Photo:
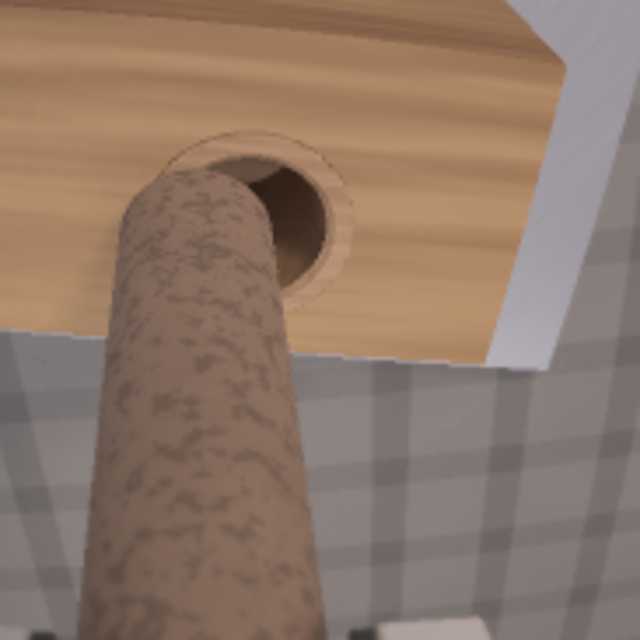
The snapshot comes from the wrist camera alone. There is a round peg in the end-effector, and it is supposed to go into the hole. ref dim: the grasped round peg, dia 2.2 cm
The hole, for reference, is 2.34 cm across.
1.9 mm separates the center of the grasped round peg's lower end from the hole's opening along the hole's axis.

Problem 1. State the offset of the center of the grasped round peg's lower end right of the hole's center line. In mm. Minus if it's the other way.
-7.7
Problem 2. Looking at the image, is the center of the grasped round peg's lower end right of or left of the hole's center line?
Left
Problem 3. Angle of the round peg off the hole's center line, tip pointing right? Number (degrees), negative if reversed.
0
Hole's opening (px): [248, 233]
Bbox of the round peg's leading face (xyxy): [119, 169, 271, 302]
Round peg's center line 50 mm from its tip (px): [199, 474]
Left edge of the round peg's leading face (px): [119, 242]
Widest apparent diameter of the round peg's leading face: 152 px
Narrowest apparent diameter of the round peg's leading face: 132 px
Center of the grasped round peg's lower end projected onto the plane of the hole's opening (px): [195, 231]
